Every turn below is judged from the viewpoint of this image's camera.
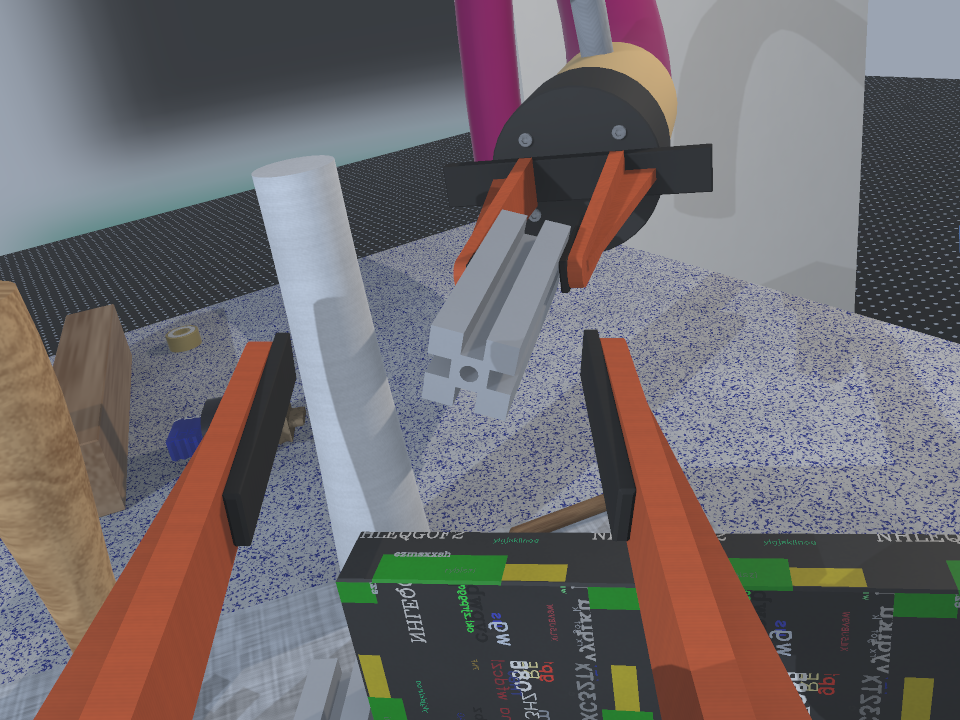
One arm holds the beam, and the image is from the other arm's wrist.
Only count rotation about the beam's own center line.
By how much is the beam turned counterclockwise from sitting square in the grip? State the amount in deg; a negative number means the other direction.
-18
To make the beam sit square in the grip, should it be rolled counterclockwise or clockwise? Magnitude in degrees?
18° counterclockwise
